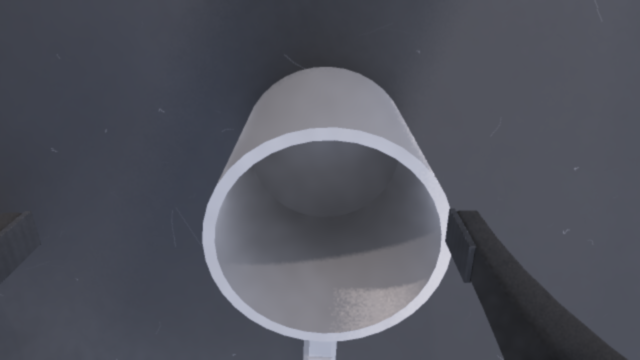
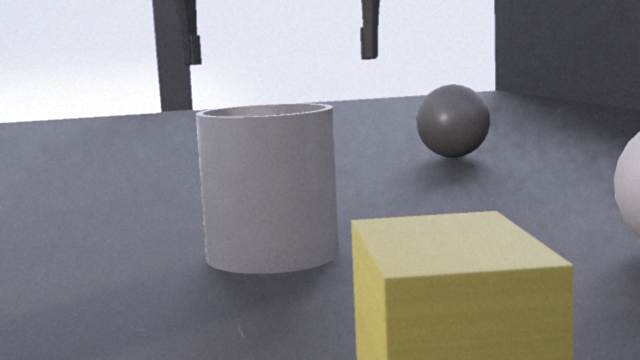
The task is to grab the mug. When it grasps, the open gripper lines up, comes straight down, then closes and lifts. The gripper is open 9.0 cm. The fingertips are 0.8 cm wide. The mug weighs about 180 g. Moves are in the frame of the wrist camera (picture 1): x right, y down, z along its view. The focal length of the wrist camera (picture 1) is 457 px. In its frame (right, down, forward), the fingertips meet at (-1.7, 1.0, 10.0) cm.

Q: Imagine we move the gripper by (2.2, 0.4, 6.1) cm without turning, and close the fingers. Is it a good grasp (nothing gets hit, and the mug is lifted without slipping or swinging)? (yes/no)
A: yes

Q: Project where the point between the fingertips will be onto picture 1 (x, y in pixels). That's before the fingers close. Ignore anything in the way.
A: (334, 220)

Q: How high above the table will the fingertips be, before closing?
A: 5.1 cm

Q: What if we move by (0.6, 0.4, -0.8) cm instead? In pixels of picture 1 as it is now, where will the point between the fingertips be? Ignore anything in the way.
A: (263, 248)

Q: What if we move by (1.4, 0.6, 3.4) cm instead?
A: (310, 235)

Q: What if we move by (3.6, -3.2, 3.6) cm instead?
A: (382, 105)

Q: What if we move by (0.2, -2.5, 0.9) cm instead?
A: (255, 116)

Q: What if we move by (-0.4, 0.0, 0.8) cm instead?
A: (232, 222)

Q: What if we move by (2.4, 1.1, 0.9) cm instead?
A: (349, 267)

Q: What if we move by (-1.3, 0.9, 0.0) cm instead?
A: (184, 268)
